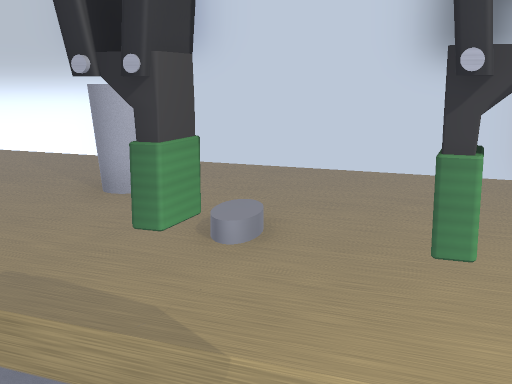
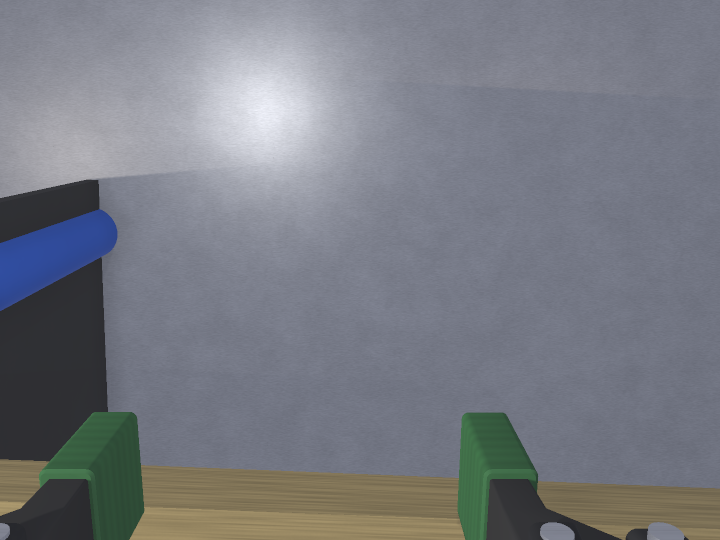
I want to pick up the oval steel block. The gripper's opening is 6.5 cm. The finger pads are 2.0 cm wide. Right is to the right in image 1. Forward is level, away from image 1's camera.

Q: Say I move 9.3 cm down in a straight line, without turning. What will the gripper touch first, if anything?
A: The table
